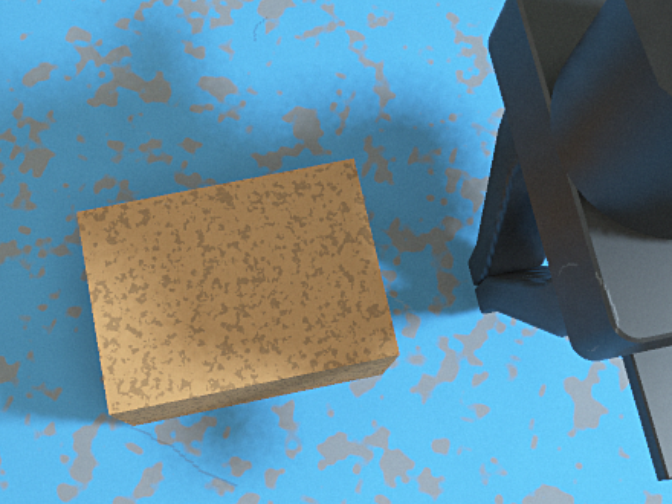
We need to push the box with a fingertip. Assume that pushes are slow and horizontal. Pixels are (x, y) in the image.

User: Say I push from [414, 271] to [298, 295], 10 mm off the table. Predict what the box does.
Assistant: It slides along with almost no turn.
